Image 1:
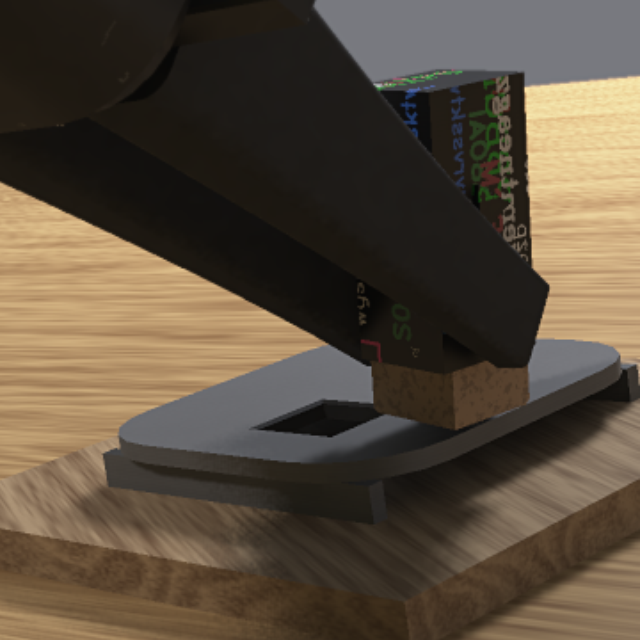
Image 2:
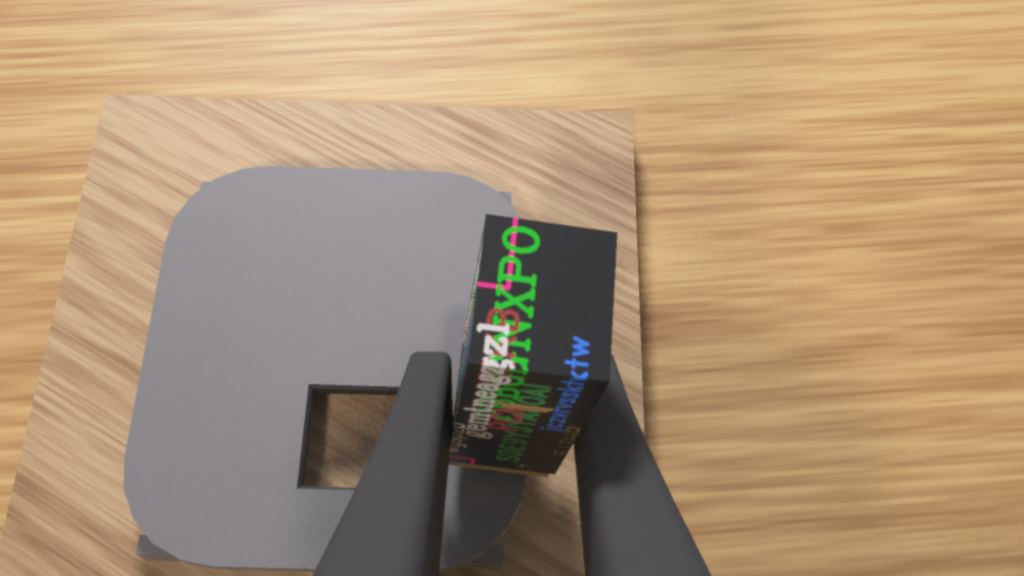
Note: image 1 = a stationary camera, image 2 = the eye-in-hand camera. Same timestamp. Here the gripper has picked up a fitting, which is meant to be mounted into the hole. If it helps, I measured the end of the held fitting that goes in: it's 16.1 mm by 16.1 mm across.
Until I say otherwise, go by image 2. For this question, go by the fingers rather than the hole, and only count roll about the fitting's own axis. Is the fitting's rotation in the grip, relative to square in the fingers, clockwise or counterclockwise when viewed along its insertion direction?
Clockwise
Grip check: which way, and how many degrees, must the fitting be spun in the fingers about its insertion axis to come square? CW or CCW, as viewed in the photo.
CCW 5°
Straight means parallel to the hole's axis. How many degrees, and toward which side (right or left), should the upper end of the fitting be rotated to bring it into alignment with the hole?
5° to the left
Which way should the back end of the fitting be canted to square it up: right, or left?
It should be canted left.
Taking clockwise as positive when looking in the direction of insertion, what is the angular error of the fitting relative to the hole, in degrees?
4°
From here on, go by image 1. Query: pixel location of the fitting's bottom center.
[451, 408]
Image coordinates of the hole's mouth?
[326, 417]
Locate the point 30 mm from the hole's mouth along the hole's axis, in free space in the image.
[299, 231]
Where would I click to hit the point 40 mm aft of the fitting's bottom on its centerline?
[437, 143]
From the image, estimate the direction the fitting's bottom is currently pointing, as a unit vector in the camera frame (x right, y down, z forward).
[0.10, 0.97, 0.24]
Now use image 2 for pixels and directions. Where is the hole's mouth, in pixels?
[356, 436]
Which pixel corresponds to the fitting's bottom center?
[501, 423]
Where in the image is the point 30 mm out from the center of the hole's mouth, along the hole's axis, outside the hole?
[332, 374]
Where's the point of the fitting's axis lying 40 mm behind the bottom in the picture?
[535, 325]
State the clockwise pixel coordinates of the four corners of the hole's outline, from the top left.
[311, 387], [410, 390], [404, 488], [300, 485]
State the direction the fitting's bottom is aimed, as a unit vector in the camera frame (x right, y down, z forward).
[-0.12, 0.43, 0.89]
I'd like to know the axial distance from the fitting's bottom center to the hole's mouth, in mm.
2.4 mm
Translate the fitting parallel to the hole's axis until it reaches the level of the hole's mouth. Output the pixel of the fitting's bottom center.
[501, 428]
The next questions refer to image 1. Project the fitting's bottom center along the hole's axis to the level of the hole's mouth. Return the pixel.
[453, 424]
